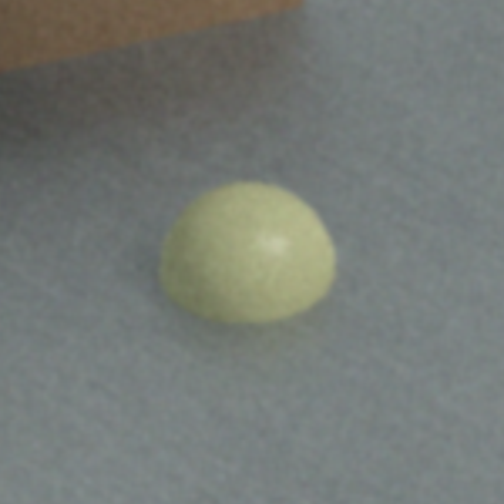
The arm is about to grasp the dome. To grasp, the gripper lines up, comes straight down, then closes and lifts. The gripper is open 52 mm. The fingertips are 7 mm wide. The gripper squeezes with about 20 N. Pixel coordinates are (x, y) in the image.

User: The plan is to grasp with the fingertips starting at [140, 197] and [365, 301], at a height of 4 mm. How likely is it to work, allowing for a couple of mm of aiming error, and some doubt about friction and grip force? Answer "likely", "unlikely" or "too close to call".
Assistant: likely
